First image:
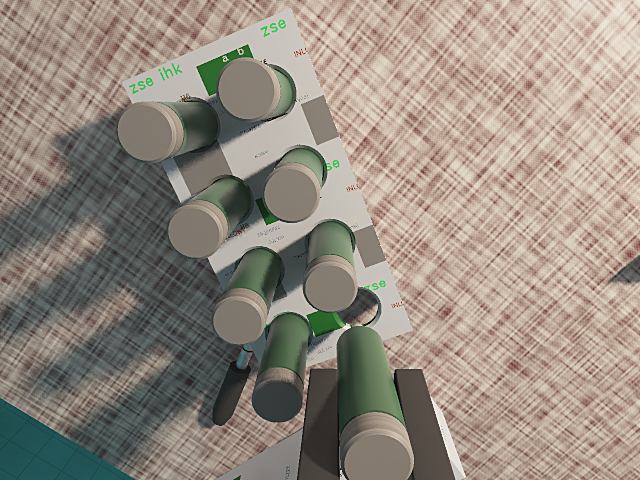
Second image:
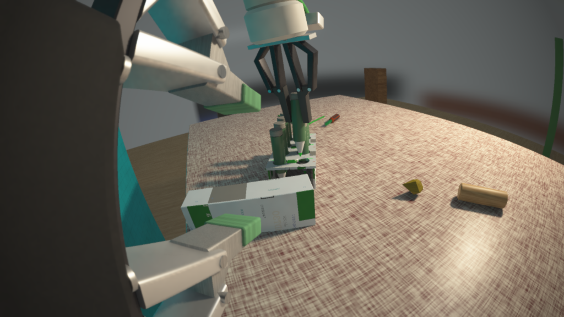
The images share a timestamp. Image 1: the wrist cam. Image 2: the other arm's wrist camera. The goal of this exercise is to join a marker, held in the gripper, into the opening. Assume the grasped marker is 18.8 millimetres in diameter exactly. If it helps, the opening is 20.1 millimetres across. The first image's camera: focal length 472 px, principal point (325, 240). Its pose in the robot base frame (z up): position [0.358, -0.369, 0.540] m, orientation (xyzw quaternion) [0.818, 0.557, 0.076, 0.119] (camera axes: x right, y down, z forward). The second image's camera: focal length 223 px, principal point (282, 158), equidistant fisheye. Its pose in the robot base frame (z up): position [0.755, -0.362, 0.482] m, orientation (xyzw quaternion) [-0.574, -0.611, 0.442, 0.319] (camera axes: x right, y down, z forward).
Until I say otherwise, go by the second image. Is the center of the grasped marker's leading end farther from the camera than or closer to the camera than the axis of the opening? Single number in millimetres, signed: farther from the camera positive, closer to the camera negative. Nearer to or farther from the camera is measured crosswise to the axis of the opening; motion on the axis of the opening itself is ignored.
-2.4
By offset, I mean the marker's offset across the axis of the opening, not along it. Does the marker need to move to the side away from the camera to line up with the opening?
Yes
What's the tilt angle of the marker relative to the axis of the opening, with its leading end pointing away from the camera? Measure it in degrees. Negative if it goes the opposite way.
-4
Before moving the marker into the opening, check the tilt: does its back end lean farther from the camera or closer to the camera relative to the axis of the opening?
Farther
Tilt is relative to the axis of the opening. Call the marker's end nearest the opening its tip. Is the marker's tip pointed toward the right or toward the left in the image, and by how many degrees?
Toward the left, 2°
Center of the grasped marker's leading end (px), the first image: (356, 324)
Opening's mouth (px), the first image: (357, 309)
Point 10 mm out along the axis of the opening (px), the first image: (358, 319)
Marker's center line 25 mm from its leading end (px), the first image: (359, 347)
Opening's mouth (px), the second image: (302, 160)
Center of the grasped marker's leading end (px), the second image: (300, 156)
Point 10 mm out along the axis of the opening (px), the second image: (301, 154)
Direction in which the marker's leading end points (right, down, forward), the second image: [0.08, 0.94, 0.34]
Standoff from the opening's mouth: 8.9 mm
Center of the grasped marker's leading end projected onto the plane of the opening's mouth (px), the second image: (300, 161)
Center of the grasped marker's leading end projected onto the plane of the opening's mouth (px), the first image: (355, 315)
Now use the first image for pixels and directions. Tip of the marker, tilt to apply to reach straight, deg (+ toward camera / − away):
5°
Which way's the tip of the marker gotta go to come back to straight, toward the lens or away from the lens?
Toward
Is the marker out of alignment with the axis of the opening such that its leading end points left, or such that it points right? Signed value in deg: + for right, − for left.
-1
